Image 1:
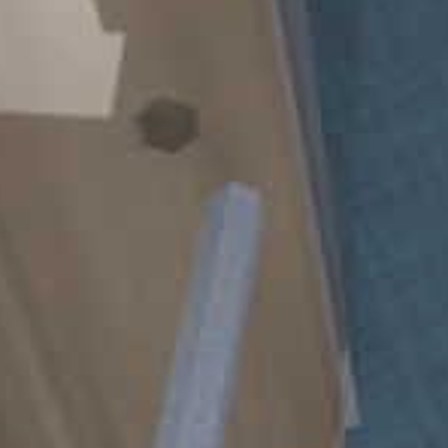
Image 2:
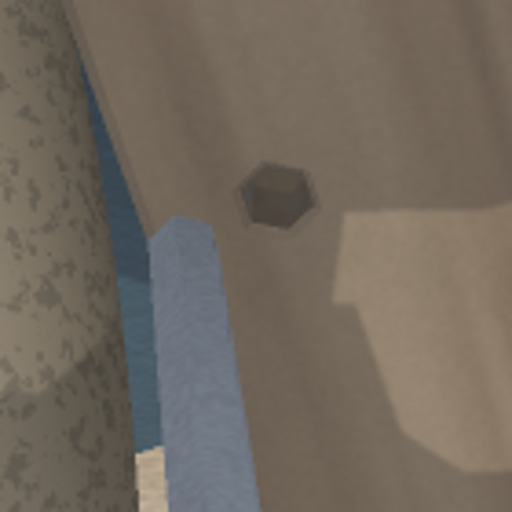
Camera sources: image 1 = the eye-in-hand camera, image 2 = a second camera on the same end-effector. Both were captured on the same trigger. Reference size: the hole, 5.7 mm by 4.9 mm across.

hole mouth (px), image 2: [277, 201]
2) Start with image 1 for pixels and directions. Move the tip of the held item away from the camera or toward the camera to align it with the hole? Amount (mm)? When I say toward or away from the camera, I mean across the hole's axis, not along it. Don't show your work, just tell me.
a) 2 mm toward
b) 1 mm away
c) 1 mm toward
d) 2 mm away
a
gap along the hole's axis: 9 mm
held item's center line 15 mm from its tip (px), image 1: [211, 327]
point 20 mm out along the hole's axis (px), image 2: [267, 355]
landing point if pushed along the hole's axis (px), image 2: [192, 186]
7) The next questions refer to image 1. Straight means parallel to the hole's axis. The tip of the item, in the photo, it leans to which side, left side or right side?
right
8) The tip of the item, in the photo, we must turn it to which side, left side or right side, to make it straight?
left
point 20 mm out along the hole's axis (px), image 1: [161, 267]
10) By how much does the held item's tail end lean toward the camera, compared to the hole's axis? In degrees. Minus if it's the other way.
-6
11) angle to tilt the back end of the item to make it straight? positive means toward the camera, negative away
+6°
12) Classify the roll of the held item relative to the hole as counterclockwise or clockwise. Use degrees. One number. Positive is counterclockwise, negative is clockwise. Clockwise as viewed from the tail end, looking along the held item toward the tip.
-3
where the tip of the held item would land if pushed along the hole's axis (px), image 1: [236, 146]
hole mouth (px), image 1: [167, 130]
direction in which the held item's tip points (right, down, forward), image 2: [-0.15, -0.18, 0.97]
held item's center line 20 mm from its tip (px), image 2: [200, 384]
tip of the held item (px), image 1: [236, 203]
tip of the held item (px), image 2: [183, 246]
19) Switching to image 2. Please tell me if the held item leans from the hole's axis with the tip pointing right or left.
left
